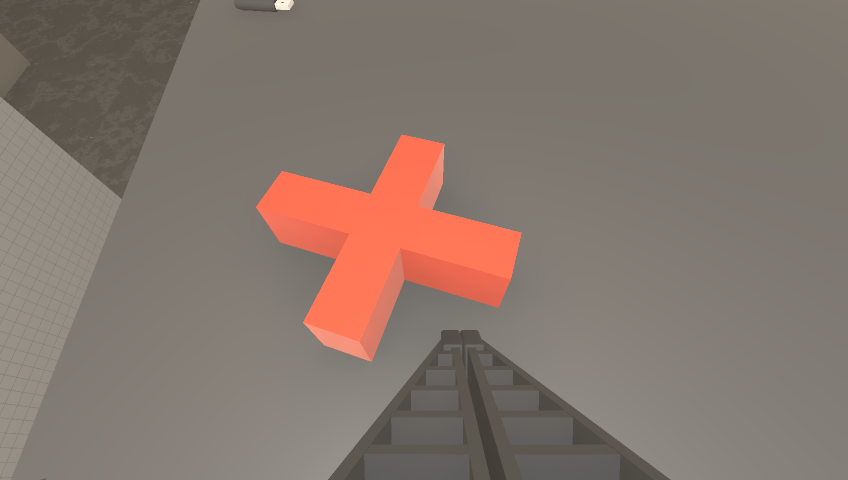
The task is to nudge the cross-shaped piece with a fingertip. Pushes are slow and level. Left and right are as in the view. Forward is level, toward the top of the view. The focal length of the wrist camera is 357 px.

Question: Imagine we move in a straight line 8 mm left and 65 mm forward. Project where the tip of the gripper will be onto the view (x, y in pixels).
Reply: (437, 223)

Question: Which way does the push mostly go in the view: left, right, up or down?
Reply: up

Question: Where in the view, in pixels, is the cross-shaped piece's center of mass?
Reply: (388, 238)

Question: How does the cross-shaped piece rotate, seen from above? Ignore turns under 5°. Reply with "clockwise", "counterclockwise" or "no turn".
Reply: counterclockwise

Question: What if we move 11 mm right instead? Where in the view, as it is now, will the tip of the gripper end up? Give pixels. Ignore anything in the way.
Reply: (487, 352)
